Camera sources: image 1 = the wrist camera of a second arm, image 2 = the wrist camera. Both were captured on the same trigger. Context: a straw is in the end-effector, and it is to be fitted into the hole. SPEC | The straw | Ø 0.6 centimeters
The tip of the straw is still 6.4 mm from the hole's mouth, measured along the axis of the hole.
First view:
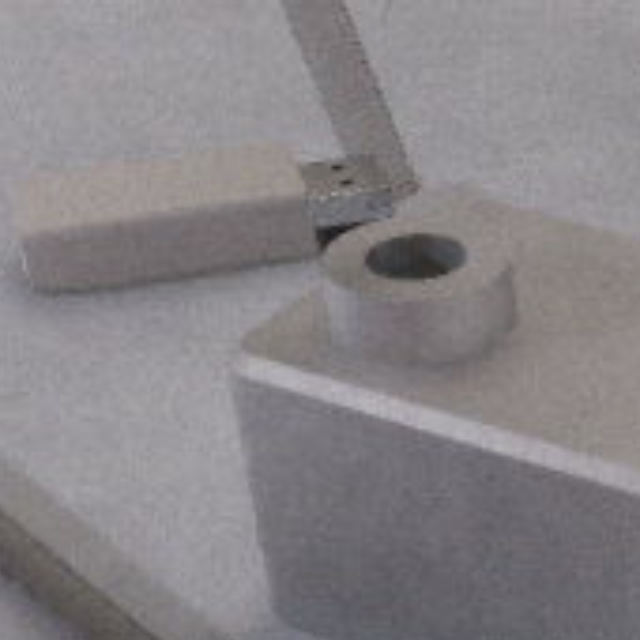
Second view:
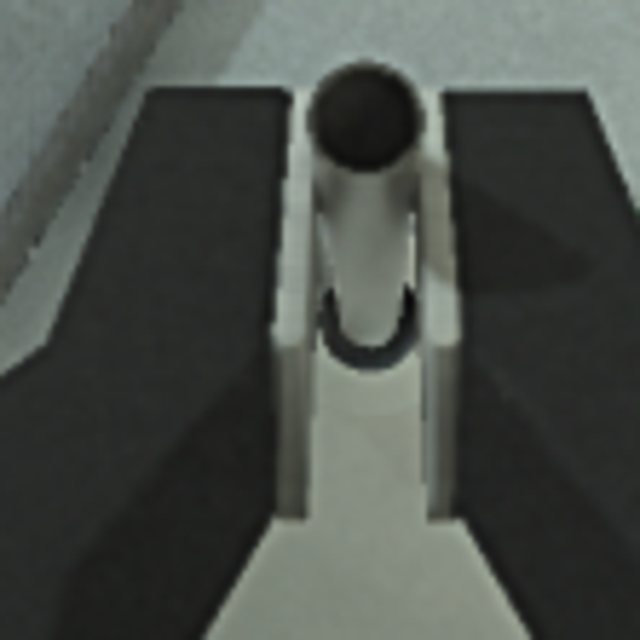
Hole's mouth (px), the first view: [416, 256]
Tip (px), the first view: [392, 195]
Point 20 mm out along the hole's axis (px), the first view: [393, 63]
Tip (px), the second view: [369, 317]
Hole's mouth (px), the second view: [370, 319]
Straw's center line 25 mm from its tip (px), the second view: [369, 292]
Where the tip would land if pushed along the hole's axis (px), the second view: [369, 302]
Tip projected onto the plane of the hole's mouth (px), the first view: [400, 254]
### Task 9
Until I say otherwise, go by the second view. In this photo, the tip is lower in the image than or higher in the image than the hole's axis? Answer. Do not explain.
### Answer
Higher
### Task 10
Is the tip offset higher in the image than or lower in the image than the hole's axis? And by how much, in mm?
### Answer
Higher, 2 mm
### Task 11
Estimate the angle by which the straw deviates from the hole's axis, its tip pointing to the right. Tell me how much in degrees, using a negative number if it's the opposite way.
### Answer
0
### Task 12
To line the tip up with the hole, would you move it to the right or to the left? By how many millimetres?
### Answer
0 mm
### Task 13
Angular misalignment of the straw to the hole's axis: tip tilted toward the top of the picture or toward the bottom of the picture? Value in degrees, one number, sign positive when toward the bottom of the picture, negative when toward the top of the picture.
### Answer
18
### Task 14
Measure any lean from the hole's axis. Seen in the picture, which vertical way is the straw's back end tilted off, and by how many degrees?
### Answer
Up, 18°
